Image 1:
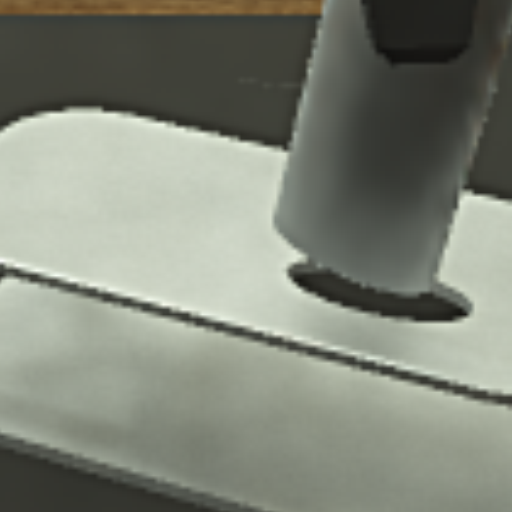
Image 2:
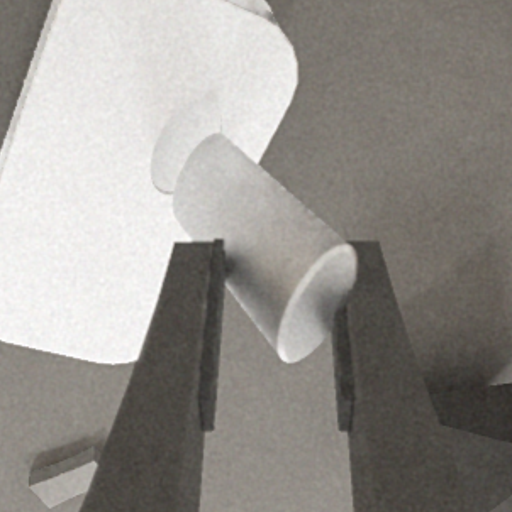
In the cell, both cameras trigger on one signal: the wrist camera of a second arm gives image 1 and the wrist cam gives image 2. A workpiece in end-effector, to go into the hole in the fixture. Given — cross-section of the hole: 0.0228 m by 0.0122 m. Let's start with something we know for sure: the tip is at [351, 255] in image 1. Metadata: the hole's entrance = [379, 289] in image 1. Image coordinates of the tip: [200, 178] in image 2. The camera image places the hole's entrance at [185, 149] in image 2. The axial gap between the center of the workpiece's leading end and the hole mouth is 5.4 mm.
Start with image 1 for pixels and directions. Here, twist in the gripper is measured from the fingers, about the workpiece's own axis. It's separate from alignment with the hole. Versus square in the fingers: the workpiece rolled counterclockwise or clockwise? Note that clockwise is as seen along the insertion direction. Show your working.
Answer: Across its tip, its midline runs from [280, 221] to [424, 289]
Square in the fingers, that would run from [272, 244] to [430, 265]
So it's rolled about 28° clockwise
Answer: Clockwise
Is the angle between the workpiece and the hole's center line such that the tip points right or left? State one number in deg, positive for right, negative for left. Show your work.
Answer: Tip at [351, 255]
20 mm back along its center line: [389, 115]
If it were straight, that would be at [366, 92]
The difference has a component of 25.3 px right
At about 9.15 px/mm, that's 25.3 / 9.15 = 2.8 mm
Its tail end leans asin(2.8 / 20) = 8° that way, so its tip points left
Answer: -8
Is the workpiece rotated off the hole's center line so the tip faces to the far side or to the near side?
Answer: Far side
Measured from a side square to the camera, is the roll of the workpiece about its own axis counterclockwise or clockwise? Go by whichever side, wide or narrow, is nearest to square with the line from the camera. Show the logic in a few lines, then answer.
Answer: Across its tip, its midline runs from [280, 221] to [424, 289]
Square to the camera, that would run from [273, 233] to [429, 276]
So it's rolled about 15° clockwise
Answer: Clockwise
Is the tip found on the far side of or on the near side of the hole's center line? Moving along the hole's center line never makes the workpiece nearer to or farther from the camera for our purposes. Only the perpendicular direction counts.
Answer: Near side
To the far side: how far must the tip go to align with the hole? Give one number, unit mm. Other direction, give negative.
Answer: 2.7
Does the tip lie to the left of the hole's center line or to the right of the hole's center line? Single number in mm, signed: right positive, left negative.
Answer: -3.5
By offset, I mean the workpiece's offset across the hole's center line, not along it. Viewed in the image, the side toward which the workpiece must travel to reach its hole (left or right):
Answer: Right
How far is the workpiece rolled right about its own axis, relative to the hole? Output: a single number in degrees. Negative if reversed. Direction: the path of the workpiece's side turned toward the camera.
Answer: -2
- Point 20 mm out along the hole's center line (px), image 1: [394, 131]
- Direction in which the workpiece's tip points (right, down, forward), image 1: [-0.18, 0.81, 0.56]
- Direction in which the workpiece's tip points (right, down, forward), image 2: [-0.41, -0.45, 0.79]
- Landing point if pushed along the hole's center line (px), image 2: [197, 165]
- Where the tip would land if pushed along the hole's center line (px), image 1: [347, 297]
